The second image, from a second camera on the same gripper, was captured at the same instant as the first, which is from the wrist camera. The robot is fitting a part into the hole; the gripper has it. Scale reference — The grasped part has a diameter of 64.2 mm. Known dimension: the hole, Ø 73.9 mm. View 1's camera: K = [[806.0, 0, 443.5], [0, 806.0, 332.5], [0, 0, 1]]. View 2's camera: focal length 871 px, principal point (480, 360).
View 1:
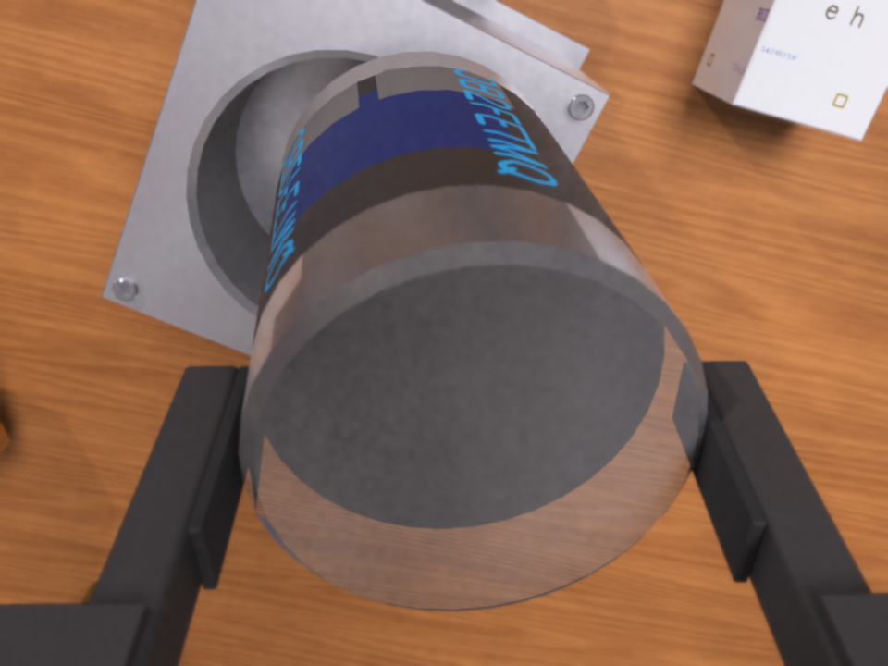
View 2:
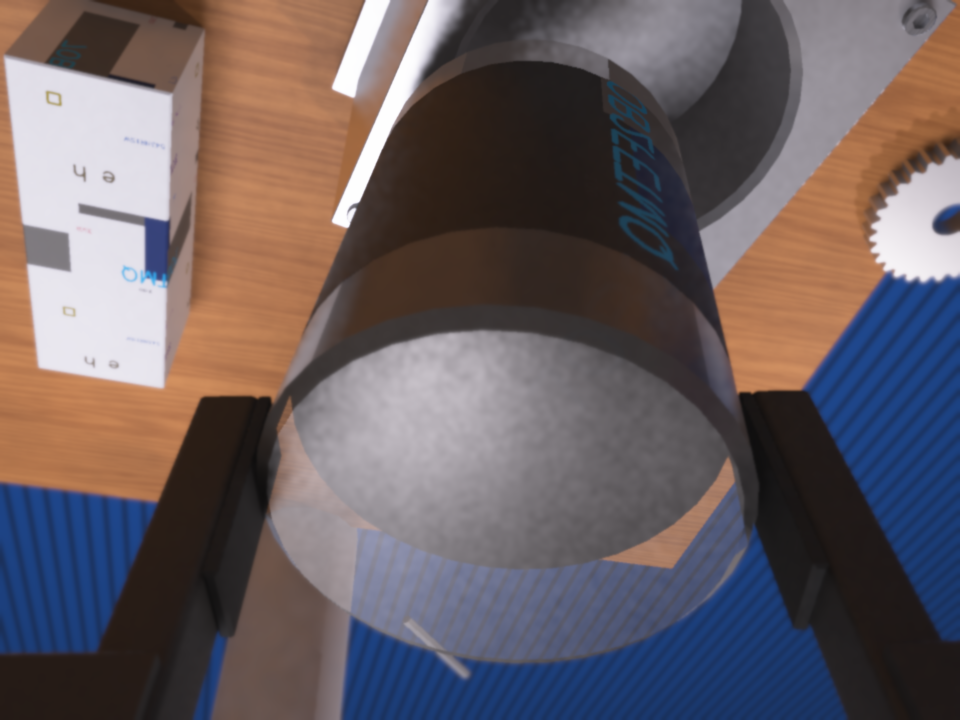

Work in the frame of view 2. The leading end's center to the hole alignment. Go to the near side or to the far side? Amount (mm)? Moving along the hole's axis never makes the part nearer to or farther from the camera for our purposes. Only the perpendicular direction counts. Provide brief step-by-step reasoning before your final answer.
View 2: leading end at (530, 188), hole at (621, 114)
View 1: leading end at (419, 189), hole at (339, 209)
Let g be the gap along the axis, d the offset away from view 2's camera, and s the offset to the right in view 2
s ≈ -22.2 mm
In view 2 it looks 8.9 mm out along the axis: 0.5 g + 0.86 d + 0.1 s = 8.9
In view 1 it looks -10.7 mm out along the axis: 0.31 g - 0.78 d + 0.55 s = -10.7
Solving: g = 15.2 mm, d = 4.1 mm
Answer: Near side, 4.1 mm
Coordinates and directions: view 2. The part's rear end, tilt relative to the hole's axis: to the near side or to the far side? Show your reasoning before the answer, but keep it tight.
If it were straight, the part would be seen about 33° from end-on
It's seen about 26° from end-on
Its rear end leans 33 - 26 = 7° to the near side, so its leading end points to the far side
Answer: Near side
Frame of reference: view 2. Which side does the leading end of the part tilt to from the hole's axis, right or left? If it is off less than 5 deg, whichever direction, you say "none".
none
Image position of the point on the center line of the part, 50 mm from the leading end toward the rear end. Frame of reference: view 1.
(442, 294)
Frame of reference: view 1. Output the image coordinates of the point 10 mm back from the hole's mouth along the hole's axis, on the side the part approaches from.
(335, 221)
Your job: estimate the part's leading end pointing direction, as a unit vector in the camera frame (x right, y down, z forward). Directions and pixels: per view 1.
[-0.11, -0.53, 0.84]
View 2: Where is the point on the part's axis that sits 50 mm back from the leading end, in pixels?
(518, 319)
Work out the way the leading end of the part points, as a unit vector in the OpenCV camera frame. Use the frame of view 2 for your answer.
[0.08, -0.60, 0.79]
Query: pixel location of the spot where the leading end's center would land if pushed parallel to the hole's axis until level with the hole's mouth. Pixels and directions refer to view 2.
(526, 151)
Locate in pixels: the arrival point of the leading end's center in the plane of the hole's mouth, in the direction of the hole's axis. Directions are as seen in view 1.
(419, 173)
